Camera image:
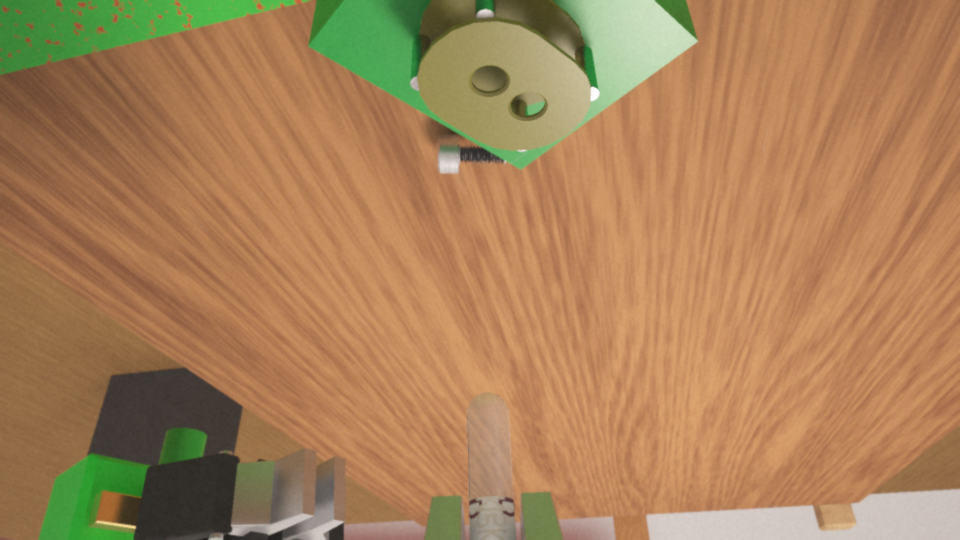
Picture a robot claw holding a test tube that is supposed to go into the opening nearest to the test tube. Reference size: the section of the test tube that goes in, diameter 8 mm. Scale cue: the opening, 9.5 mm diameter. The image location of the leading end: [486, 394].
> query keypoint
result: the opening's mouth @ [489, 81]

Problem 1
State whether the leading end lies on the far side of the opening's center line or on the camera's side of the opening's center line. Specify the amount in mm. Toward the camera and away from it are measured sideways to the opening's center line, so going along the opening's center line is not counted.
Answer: Far side, 2.3 mm
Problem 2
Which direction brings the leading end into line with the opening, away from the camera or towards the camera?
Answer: Towards
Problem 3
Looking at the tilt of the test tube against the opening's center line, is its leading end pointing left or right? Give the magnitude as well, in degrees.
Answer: Left, 1°
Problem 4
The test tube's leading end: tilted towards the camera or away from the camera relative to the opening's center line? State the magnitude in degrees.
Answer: 0°
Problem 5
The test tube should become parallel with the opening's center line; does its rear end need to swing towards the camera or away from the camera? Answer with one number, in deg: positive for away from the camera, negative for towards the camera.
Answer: 0
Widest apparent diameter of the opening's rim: 36 px
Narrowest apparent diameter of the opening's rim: 28 px
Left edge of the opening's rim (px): [471, 82]
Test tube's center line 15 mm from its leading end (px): [490, 472]
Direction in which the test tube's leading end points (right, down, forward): [-0.03, -0.85, 0.53]
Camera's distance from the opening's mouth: 17.7 cm
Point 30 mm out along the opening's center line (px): [492, 170]
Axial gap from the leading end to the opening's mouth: 84.8 mm
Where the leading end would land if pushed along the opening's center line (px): [479, 88]
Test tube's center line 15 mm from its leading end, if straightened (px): [488, 472]
